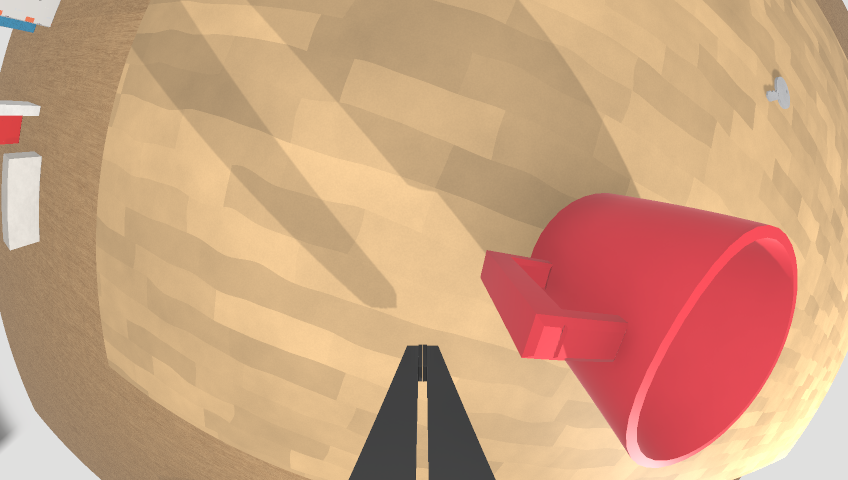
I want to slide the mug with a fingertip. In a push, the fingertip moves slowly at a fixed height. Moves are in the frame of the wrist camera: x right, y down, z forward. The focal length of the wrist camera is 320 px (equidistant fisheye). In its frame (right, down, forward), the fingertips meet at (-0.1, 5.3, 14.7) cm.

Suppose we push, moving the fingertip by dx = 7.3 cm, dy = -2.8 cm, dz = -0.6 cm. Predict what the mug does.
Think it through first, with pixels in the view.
The push goes from (422, 351) to (574, 293).
In the view, it goes mostly right.
The center of mass is at (633, 300). Projected to the push's height, it's at (602, 279).
The push's line passes through the center of mass.
Pushing right, through the center of mass, slides it with almost no turn.
Answer: It slides along with almost no turn.

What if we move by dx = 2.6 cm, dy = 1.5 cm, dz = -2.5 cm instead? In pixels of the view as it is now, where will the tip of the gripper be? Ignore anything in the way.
(483, 401)

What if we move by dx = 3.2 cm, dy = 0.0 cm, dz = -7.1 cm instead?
(533, 428)

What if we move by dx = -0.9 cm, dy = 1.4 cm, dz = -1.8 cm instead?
(401, 393)
